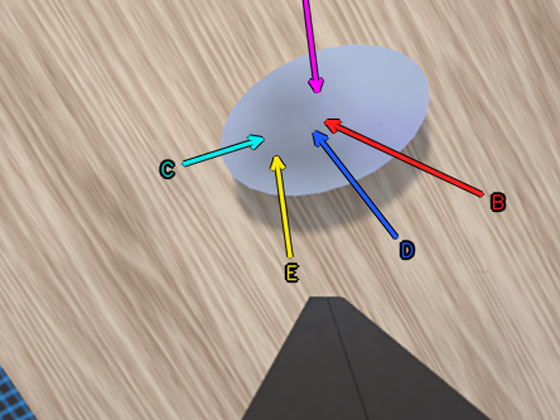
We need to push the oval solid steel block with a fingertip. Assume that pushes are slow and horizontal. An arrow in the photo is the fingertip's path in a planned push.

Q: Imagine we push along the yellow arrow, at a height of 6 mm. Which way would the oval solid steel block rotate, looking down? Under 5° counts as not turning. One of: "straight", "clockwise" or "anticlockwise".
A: clockwise
